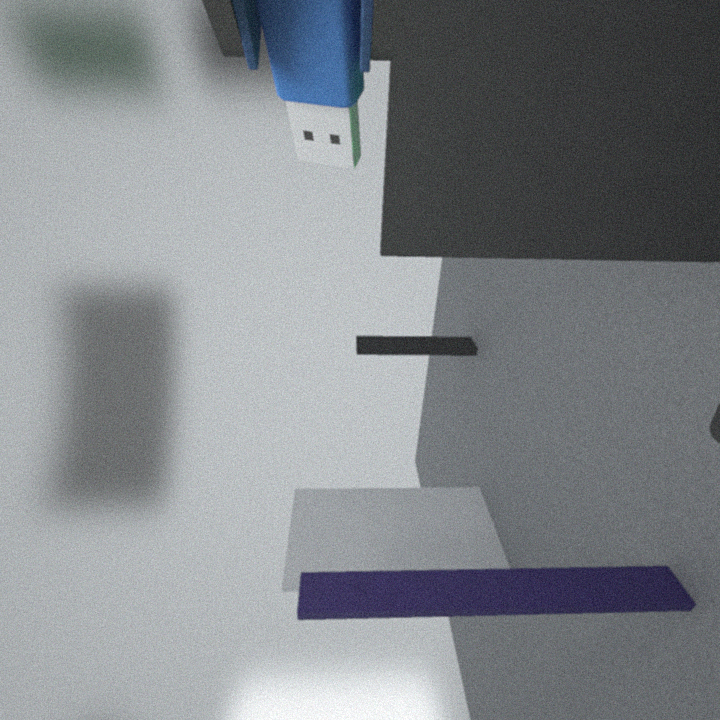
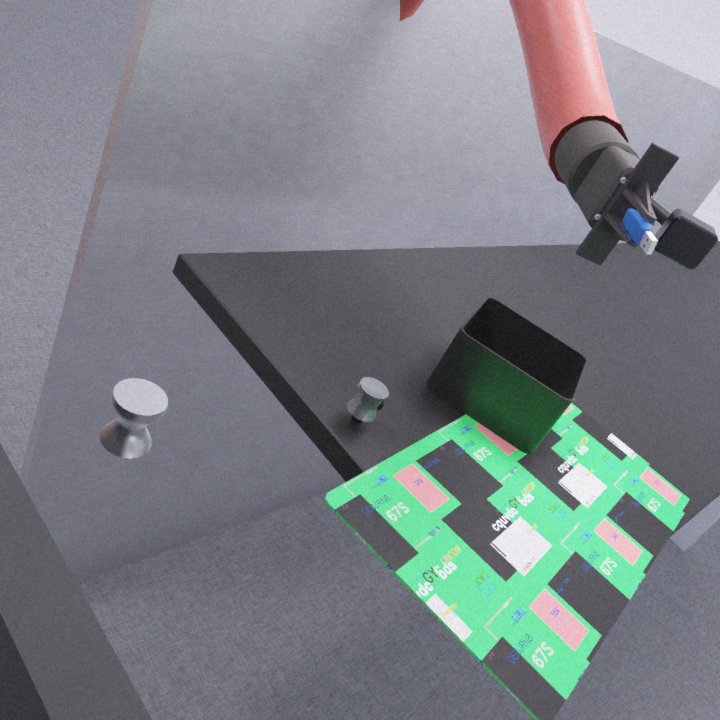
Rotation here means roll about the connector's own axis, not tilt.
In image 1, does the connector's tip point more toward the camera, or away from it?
away
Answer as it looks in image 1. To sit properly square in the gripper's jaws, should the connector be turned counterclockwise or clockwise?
counterclockwise
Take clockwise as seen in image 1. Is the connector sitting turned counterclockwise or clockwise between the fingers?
clockwise
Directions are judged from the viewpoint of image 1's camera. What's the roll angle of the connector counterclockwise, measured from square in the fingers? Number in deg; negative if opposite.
-19
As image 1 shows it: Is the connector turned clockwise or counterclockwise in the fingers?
clockwise
